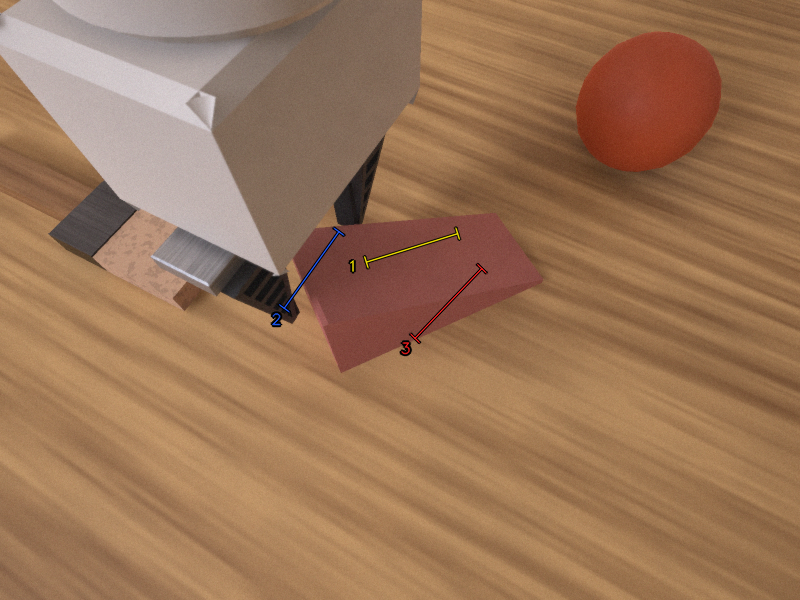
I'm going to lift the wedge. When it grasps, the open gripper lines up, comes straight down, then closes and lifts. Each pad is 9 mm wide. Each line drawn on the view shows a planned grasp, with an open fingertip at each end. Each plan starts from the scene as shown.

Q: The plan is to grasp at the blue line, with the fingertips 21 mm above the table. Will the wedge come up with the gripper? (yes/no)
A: no

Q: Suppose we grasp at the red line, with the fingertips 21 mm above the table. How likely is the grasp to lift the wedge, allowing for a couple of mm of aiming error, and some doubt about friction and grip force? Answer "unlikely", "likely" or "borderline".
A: unlikely
